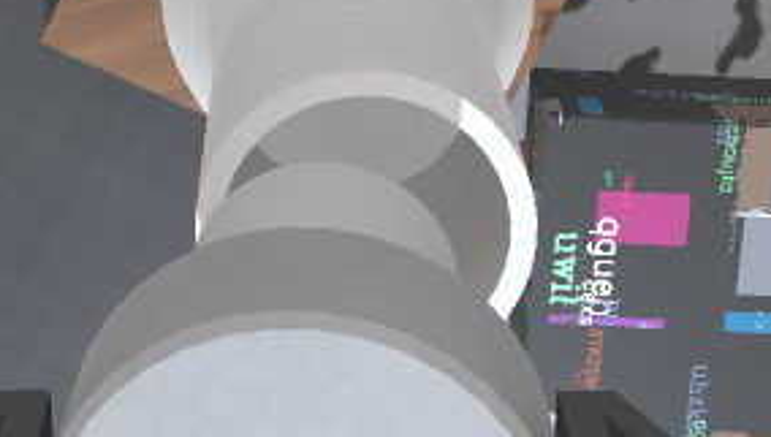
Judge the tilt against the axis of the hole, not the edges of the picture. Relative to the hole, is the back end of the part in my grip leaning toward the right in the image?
No
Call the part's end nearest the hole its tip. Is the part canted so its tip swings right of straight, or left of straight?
Right
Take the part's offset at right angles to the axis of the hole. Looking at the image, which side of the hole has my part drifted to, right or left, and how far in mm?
Left, 4.6 mm
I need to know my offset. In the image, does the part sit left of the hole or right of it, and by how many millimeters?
Left of it, 4.6 mm
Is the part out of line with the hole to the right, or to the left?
left
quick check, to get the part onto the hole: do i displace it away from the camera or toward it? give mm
toward the camera, 2.1 mm
